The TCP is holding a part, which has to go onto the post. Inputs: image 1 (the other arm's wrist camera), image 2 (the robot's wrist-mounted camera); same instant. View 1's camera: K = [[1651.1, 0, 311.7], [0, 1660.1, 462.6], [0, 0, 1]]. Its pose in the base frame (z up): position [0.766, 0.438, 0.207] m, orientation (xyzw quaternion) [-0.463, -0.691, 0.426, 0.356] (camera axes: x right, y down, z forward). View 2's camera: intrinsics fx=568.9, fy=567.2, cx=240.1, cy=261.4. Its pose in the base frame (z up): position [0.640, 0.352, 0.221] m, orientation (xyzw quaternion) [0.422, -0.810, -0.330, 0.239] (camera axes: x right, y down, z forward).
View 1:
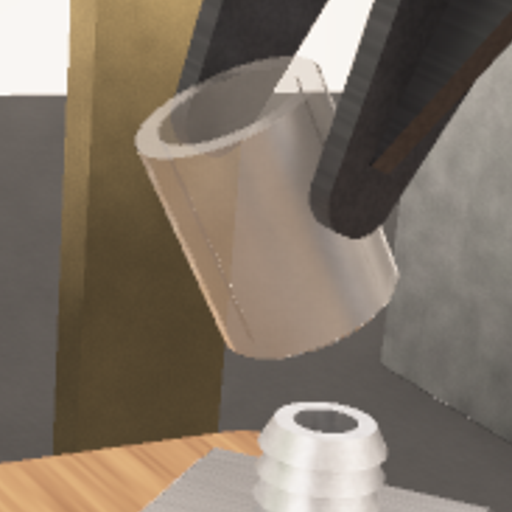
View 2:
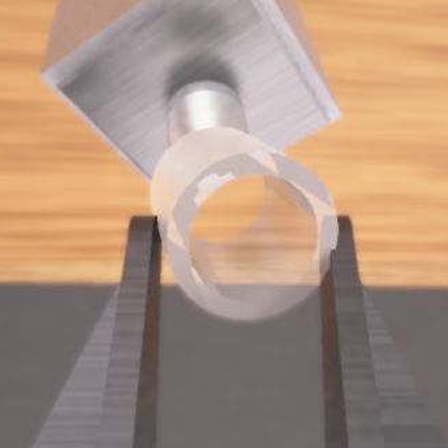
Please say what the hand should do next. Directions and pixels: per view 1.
Tilt the part's rear end 25 deg to the right and 13 deg further from the camera, pivoting on its leading end. Shift the part 3.2 mm to the right and 2.8 mm further from the camera. Then guide it straight on.
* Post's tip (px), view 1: [325, 420]
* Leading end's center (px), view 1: [311, 305]
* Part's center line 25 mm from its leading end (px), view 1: [233, 119]
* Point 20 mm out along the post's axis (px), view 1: [342, 265]
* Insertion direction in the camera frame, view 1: [-0.10, 0.92, 0.38]
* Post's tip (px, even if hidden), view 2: [210, 157]
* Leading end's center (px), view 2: [216, 193]
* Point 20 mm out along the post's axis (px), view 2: [219, 229]
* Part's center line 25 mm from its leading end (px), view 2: [251, 236]
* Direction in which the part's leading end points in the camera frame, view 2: [-0.22, -0.33, 0.92]
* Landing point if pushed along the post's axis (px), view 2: [209, 139]
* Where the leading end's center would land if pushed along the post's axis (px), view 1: [298, 426]
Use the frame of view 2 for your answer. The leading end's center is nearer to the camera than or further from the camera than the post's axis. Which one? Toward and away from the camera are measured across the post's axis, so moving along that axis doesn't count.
Nearer
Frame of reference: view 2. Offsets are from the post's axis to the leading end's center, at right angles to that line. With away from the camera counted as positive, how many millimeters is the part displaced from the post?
-4.3 mm
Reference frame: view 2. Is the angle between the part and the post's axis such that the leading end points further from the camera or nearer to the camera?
Further
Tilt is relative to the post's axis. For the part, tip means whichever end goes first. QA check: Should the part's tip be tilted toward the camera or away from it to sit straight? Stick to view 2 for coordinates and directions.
The tip should be tilted 27° toward the camera.
